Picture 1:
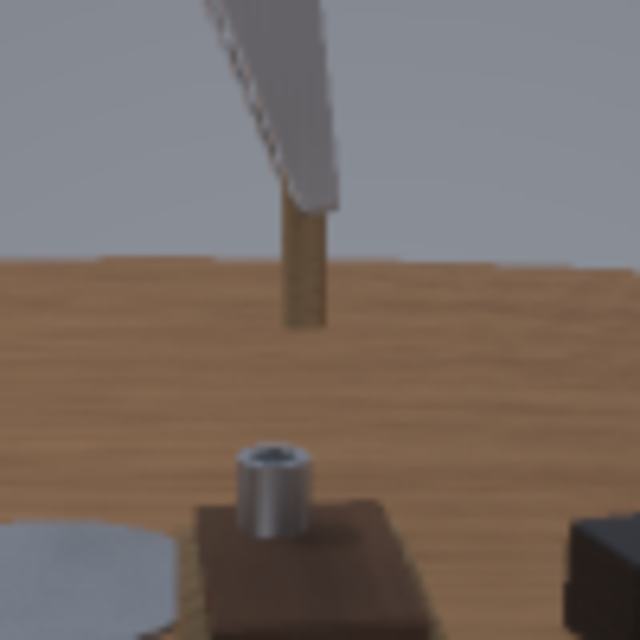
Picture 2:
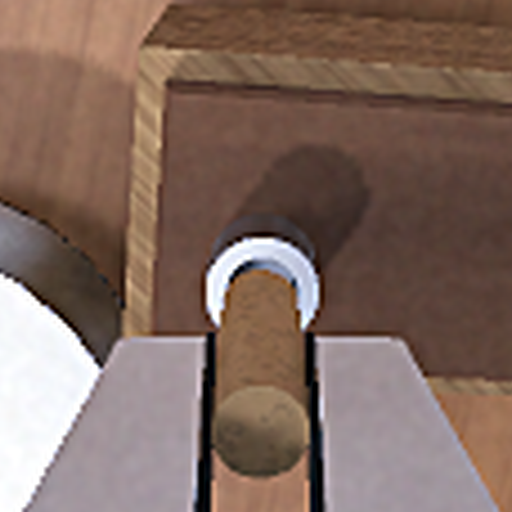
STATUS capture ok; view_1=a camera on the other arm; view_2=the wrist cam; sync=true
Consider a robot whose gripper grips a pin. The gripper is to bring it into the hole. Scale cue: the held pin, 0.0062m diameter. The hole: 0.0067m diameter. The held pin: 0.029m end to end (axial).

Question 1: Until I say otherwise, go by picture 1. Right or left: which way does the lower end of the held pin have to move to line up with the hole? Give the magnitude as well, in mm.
left, 4 mm
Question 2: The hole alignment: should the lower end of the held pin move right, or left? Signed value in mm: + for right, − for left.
-4
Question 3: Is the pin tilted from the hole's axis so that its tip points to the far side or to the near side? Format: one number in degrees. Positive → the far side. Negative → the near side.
0
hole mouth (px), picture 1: (273, 456)
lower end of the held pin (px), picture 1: (302, 325)
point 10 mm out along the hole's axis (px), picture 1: (274, 388)
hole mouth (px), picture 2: (262, 292)
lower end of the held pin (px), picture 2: (260, 307)
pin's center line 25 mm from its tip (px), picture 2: (260, 412)
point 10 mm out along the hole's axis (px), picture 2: (262, 323)
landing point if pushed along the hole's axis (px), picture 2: (260, 250)
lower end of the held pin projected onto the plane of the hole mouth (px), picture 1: (301, 454)
